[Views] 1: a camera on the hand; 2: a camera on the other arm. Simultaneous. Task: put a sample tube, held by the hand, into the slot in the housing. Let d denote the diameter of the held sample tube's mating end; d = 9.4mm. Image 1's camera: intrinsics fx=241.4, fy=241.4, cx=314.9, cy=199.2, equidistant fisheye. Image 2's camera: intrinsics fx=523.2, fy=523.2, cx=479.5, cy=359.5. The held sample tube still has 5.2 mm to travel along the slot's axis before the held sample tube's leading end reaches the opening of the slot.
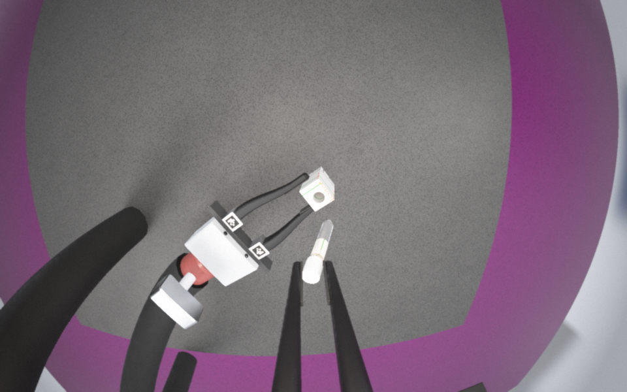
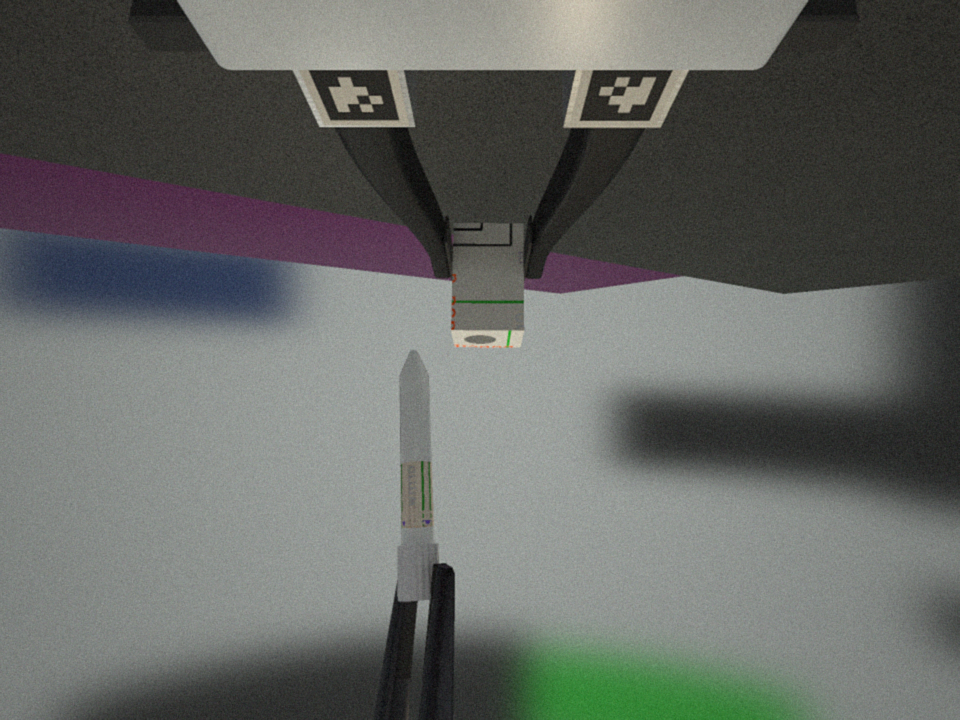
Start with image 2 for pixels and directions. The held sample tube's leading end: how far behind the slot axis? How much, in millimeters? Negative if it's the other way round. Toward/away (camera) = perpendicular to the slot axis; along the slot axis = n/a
-2.0
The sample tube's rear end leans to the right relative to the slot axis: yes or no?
Yes
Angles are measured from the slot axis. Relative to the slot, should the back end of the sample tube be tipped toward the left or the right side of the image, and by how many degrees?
Toward the left side, 4 degrees
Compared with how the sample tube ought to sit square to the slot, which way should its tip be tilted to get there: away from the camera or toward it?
Toward it
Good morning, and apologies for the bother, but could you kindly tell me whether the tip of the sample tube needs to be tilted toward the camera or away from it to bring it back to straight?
Toward
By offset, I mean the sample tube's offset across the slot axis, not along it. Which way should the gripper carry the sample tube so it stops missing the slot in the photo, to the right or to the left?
It should carry it to the right.
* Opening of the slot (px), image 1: (318, 197)
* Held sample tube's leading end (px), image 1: (329, 220)
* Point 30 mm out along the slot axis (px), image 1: (316, 213)
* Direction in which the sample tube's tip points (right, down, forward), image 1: [0.21, -0.40, 0.89]
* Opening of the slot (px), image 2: (480, 339)
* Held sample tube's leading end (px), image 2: (413, 351)
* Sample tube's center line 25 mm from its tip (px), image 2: (415, 427)
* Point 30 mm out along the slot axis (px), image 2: (479, 429)
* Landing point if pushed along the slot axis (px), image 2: (414, 336)
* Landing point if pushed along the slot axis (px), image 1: (329, 217)
